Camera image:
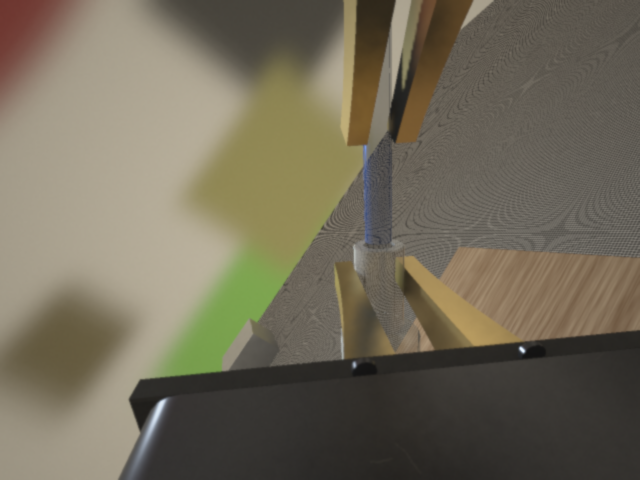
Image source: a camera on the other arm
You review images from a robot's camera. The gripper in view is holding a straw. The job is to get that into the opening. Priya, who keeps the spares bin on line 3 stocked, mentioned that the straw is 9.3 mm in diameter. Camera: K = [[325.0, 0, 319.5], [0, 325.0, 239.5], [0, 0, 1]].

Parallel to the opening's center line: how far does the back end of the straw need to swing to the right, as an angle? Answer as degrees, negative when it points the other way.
0

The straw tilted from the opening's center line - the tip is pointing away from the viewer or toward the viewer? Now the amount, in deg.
0°

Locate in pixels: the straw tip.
(378, 241)

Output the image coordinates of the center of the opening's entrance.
(378, 244)

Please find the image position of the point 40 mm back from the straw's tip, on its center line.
(376, 121)

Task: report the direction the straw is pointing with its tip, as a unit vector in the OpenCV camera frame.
[0.06, 0.96, 0.26]

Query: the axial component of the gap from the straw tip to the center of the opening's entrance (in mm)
1.3 mm

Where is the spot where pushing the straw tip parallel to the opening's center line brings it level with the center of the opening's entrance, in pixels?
(378, 244)
